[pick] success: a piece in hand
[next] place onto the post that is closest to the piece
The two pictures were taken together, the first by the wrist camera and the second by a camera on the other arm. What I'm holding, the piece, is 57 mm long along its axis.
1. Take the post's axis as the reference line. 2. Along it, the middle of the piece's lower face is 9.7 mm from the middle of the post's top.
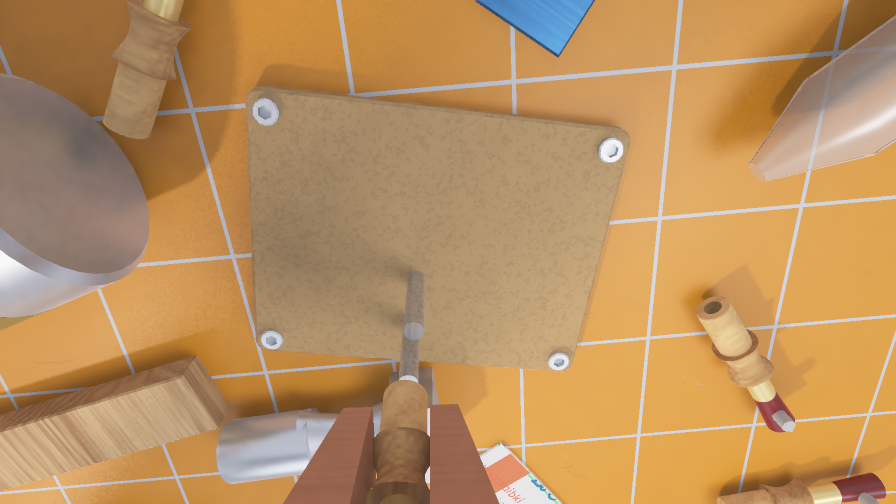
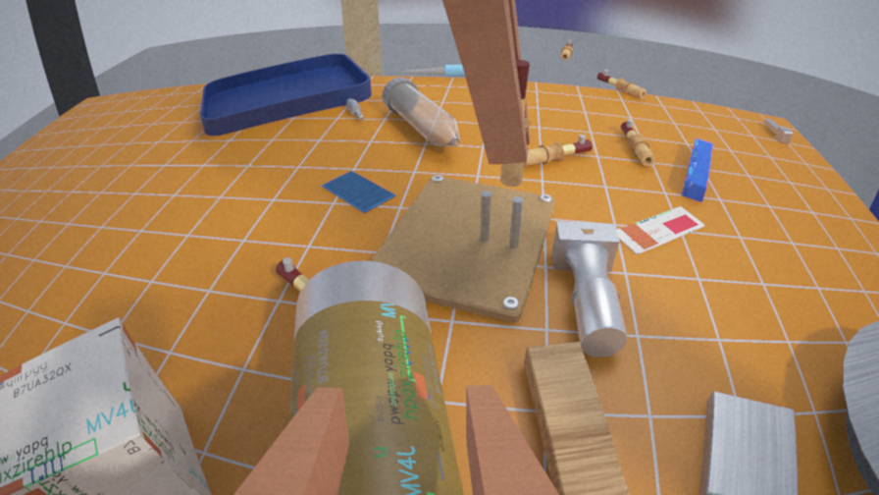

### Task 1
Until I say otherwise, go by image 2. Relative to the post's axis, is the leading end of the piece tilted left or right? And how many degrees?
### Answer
0°

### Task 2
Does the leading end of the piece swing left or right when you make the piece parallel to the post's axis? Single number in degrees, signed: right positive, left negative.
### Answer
0

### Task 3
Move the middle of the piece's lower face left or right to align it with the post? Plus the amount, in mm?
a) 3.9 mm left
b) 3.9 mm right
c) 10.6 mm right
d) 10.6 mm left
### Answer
b

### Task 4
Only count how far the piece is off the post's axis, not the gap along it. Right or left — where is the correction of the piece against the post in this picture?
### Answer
Right

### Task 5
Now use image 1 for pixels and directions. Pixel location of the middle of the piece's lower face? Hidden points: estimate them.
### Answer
(405, 396)

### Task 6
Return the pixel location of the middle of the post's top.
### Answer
(408, 383)

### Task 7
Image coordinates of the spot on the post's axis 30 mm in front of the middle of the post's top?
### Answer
(403, 481)

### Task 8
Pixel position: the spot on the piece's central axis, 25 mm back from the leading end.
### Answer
(400, 486)

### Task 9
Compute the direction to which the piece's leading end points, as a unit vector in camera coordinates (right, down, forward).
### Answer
[-0.04, -0.41, 0.91]

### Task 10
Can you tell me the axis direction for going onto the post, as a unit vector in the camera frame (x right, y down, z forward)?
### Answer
[-0.04, -0.41, 0.91]

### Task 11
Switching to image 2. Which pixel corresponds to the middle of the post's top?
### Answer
(518, 199)

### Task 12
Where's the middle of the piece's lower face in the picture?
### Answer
(511, 181)

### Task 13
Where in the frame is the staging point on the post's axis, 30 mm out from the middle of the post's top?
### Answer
(522, 142)

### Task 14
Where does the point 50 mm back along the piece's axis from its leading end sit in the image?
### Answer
(518, 77)

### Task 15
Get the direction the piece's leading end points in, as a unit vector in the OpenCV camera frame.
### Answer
[0.01, 0.77, 0.63]

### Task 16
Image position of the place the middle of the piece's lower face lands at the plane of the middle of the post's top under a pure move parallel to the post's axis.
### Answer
(509, 198)

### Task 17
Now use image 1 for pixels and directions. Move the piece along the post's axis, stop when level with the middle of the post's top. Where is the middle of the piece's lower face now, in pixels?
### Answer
(407, 370)

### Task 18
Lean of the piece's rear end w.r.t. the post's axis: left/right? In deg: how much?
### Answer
0°

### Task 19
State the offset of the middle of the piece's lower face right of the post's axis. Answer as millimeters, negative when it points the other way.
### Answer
-0.5
